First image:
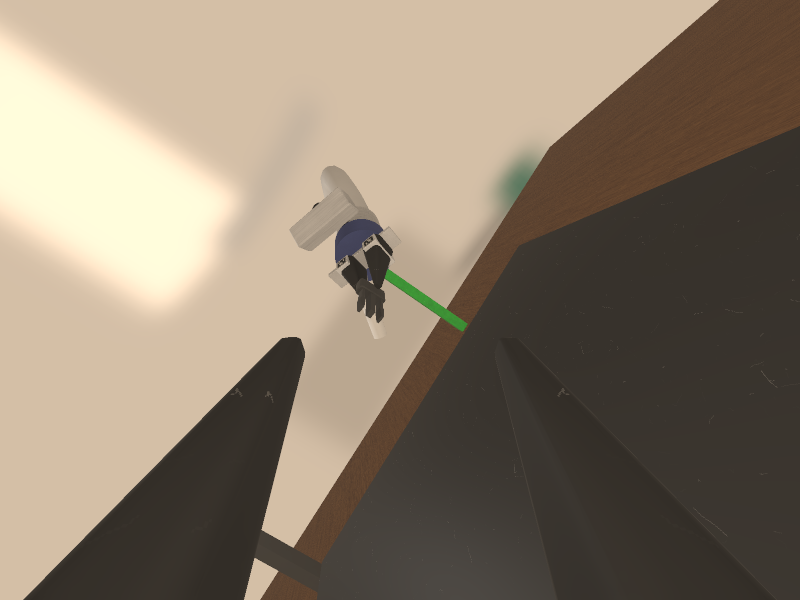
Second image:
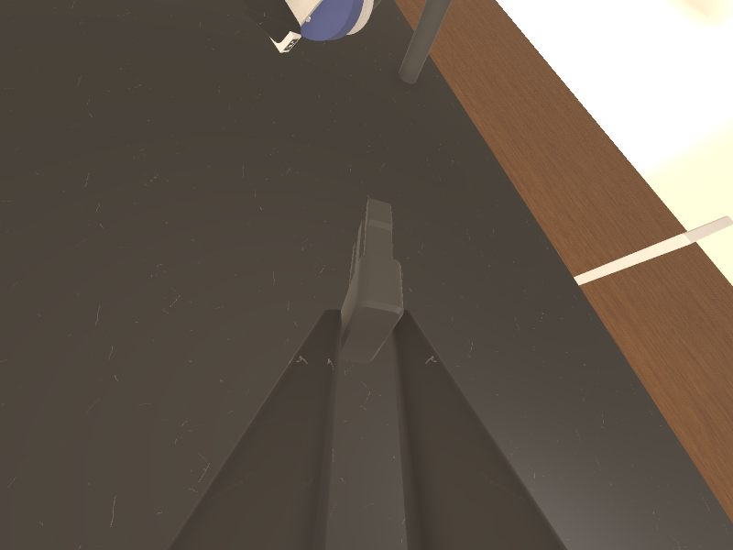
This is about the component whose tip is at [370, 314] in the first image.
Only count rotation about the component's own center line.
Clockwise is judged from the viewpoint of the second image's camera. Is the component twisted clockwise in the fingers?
yes
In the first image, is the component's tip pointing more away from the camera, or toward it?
toward
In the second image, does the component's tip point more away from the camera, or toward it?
away
